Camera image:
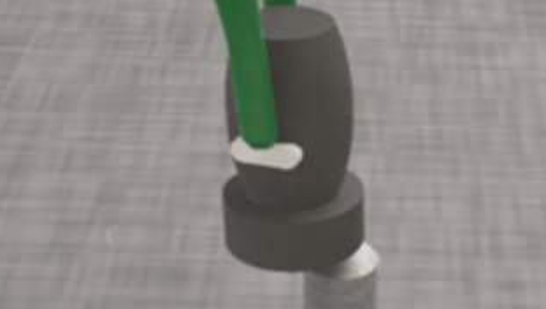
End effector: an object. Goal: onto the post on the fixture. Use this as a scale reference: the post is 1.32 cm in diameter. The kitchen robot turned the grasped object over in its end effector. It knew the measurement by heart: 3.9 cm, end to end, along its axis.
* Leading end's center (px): [295, 239]
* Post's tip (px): [340, 252]
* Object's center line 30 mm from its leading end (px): [288, 73]
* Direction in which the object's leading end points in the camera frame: [-0.01, 0.85, 0.53]
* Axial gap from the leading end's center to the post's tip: 4 mm
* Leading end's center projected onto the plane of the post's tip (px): [295, 259]
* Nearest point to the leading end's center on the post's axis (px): [340, 232]

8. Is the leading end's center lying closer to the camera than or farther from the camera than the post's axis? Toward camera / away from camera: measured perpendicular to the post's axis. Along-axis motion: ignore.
Closer

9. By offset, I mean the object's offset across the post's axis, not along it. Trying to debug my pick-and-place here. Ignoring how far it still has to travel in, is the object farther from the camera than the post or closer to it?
Closer

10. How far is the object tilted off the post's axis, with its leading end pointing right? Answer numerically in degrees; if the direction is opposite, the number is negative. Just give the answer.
2

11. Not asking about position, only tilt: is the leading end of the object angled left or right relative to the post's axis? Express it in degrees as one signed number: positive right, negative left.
2

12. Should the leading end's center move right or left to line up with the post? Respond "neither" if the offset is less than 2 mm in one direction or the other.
Right

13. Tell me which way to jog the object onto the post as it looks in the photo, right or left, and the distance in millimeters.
Right, 8 millimeters

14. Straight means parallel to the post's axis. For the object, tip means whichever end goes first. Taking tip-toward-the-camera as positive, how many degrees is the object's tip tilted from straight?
3 degrees
